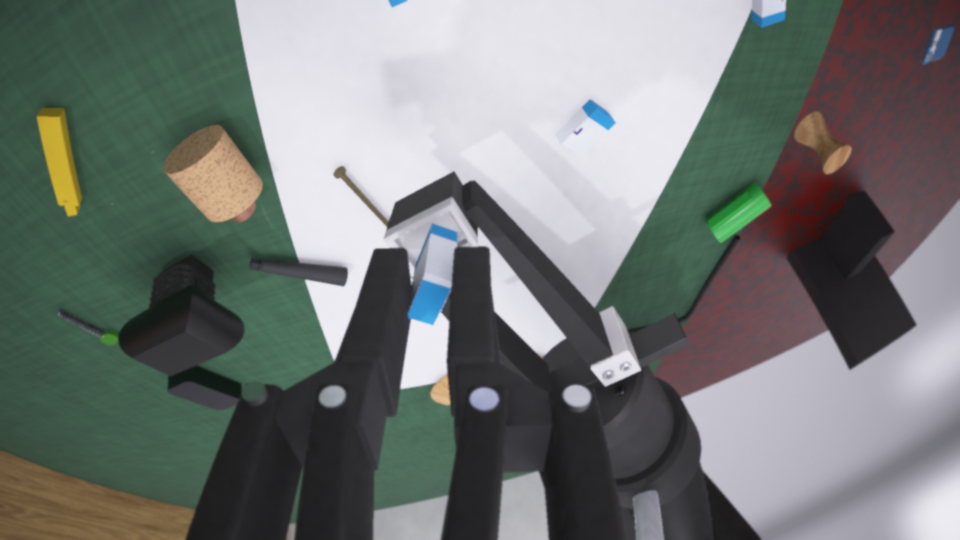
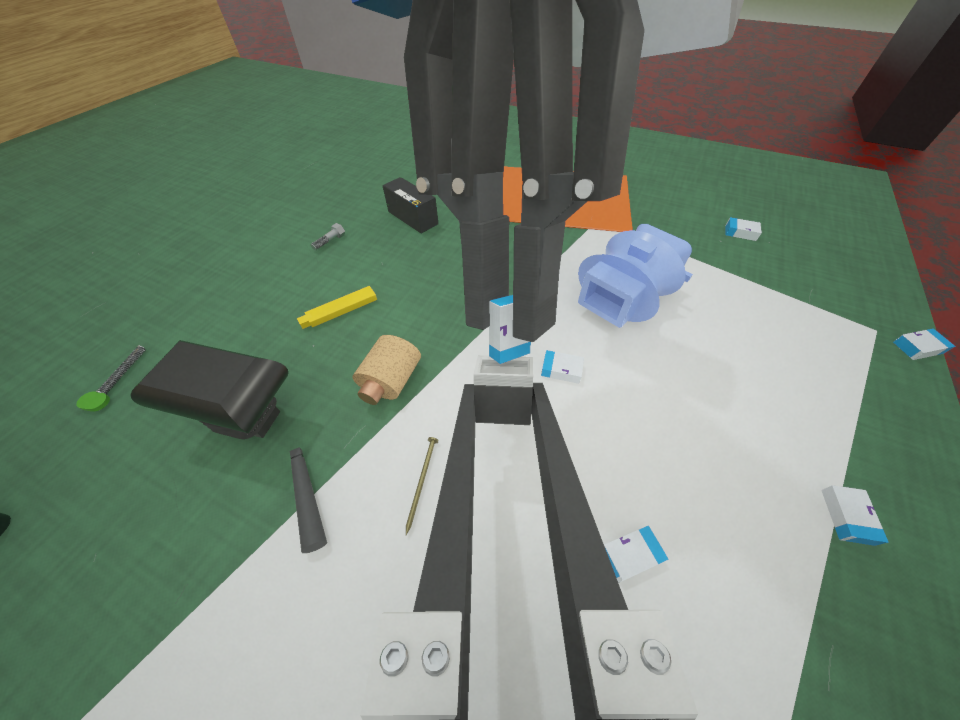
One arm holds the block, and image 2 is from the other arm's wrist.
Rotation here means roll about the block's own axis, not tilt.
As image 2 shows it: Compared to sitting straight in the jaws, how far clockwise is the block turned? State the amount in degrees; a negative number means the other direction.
23

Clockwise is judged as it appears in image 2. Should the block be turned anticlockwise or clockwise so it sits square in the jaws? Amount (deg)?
Anticlockwise, 23°

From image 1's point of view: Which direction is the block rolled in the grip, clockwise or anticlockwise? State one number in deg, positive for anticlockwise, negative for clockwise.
-23

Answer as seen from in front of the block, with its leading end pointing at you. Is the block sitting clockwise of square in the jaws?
No
